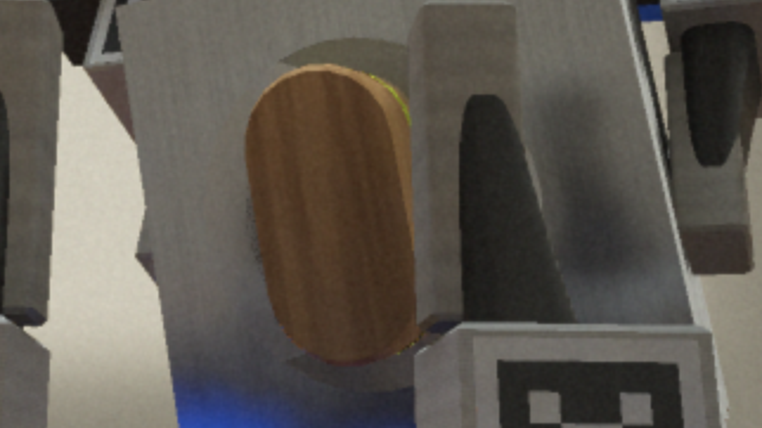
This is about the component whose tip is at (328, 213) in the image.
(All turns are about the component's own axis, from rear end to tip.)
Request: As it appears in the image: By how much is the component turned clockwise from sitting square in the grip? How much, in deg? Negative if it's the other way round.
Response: -6

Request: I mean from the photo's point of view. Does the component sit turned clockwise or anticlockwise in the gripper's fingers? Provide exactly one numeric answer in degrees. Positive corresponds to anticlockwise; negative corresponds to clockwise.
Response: 6

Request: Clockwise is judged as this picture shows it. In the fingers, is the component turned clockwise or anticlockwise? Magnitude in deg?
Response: Anticlockwise, 6 deg
